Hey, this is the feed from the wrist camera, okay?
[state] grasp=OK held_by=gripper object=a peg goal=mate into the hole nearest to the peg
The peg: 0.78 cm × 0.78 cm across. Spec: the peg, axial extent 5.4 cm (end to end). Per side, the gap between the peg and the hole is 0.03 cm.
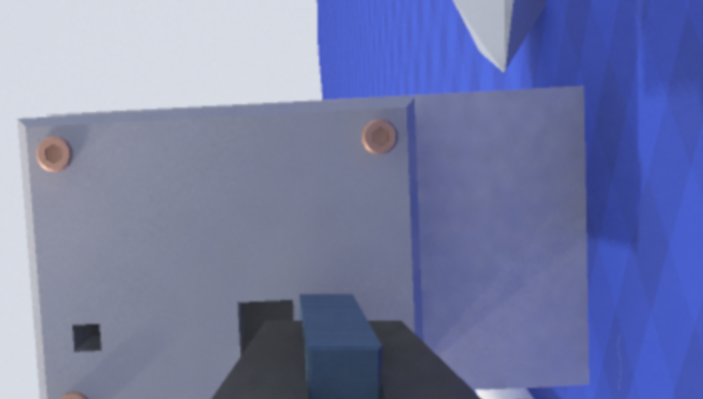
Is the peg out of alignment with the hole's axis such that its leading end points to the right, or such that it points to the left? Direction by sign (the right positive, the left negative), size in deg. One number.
0.0
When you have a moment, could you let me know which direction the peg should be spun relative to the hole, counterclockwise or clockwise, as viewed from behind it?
Counterclockwise
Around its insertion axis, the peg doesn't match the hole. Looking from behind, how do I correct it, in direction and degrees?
Counter-clockwise by 3.0°
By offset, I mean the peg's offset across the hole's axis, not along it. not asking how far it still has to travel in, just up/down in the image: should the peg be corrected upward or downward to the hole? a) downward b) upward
a
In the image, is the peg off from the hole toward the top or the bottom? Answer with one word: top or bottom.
top
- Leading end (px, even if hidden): [325, 320]
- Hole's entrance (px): [266, 328]
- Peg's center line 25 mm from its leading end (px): [332, 344]
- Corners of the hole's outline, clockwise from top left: [237, 302], [293, 299], [296, 354], [240, 357]
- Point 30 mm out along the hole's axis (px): [264, 358]
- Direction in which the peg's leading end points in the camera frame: [0.00, -0.15, 0.99]
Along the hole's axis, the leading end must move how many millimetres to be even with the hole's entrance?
Can't tell exactly when looking along the axis: probably 0 to 15 mm. A side view would help.
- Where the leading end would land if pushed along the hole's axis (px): [324, 317]
